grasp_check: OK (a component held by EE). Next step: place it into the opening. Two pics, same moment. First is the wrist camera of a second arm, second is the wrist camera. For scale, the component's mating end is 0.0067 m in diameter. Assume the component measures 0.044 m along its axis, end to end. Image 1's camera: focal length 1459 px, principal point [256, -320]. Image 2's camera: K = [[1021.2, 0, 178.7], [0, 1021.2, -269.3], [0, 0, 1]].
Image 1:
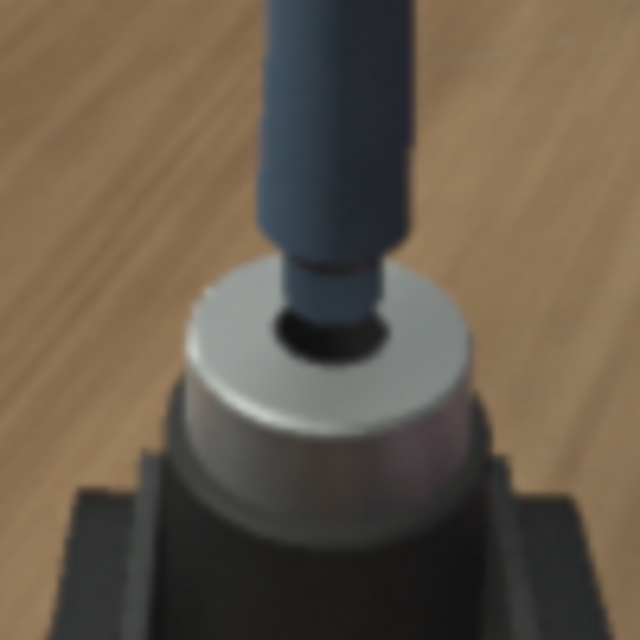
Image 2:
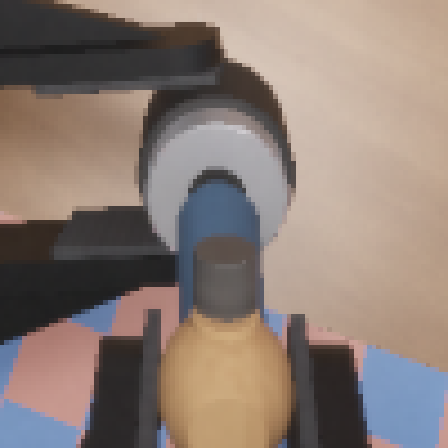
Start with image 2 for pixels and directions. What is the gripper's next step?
It's lined up and straight, so push it straight in.
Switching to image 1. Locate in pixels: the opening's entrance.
[330, 329]
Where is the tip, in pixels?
[331, 293]
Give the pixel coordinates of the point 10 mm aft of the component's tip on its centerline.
[336, 152]
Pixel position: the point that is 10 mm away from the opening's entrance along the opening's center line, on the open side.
[335, 189]
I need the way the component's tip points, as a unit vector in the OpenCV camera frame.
[-0.02, 0.98, 0.20]
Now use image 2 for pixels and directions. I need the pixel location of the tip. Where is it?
[217, 206]
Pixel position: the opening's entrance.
[217, 197]
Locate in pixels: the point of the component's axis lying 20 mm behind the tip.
[221, 289]
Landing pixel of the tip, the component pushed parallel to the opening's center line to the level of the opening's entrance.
[217, 197]
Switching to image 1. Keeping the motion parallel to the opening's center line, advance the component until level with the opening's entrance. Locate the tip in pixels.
[330, 329]
